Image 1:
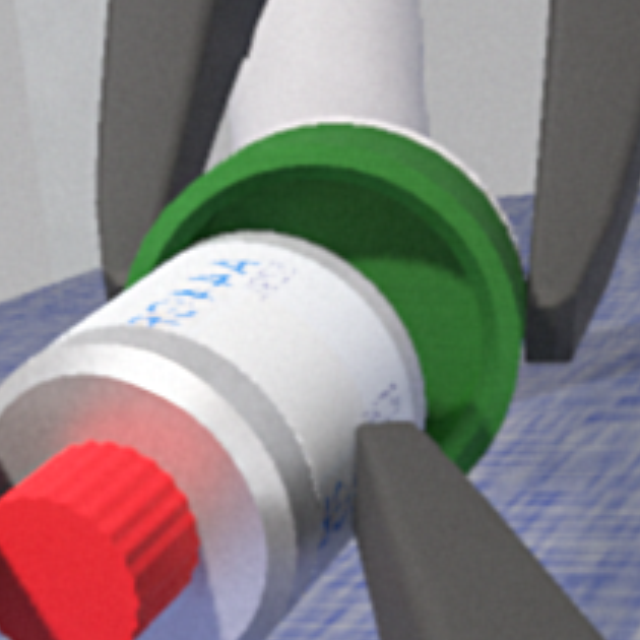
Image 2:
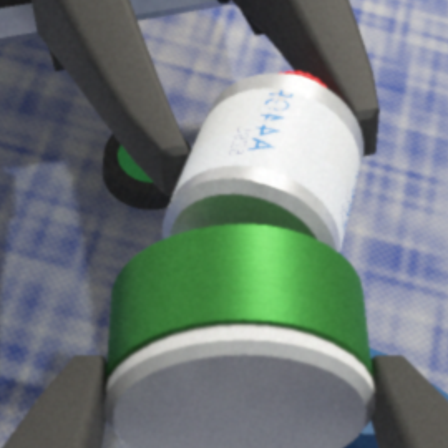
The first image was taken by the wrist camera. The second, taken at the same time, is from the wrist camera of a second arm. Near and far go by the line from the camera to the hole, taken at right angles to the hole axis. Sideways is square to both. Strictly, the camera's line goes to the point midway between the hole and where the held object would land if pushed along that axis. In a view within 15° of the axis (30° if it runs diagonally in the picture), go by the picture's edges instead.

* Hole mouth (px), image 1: (315, 344)
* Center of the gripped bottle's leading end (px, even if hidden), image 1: (280, 377)
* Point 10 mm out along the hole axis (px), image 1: (301, 366)
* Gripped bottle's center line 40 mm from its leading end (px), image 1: (103, 538)
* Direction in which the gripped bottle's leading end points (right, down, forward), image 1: [0.47, -0.36, 0.81]
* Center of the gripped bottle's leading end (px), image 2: (245, 255)
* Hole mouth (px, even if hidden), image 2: (236, 303)
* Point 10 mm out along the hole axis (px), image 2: (235, 260)
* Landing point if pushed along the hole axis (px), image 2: (247, 306)
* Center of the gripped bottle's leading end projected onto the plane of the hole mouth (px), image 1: (297, 350)
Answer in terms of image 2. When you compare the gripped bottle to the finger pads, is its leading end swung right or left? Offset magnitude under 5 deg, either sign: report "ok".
Left
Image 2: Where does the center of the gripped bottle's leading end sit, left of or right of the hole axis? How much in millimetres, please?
Right, 2.0 mm
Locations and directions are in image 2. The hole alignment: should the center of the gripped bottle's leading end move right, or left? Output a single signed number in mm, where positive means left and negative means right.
+2.0
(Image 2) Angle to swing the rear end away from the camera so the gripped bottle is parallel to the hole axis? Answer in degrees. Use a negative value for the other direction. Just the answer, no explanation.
-9
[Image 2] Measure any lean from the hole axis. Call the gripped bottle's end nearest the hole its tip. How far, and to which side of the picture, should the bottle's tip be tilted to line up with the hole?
14° to the right
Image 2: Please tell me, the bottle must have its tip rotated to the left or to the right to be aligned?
To the right.
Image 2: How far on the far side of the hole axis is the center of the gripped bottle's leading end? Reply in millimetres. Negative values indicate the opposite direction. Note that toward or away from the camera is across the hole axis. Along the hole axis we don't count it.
+1.0
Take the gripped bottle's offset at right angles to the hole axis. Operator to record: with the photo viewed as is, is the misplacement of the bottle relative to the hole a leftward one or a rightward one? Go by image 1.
Leftward
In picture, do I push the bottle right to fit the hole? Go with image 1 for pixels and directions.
Yes
